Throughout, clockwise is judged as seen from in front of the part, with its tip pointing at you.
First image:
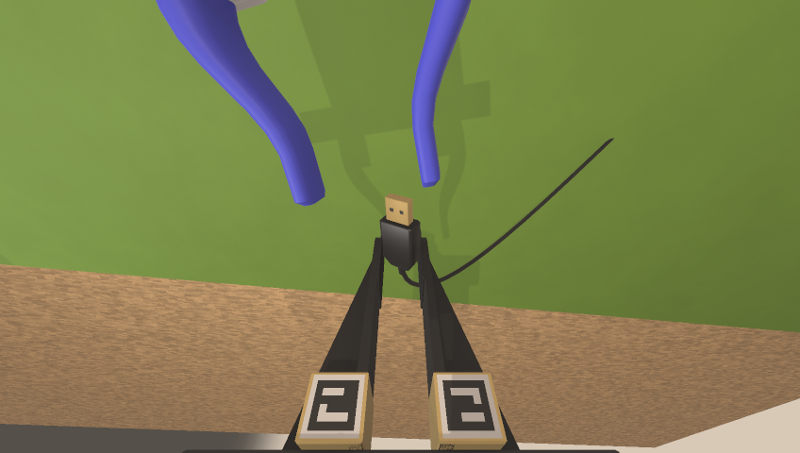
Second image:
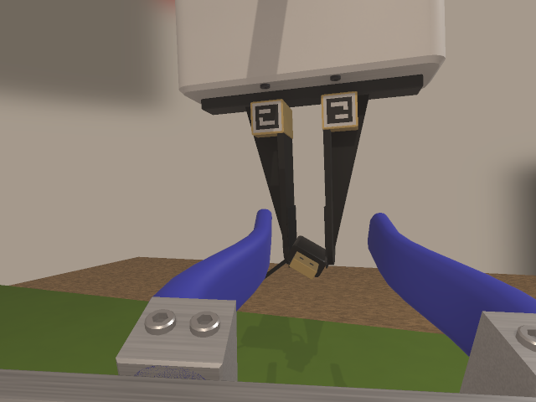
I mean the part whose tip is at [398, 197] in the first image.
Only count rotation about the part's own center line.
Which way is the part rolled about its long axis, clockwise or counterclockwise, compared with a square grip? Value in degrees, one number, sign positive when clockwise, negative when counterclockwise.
31.2
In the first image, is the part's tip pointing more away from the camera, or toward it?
toward
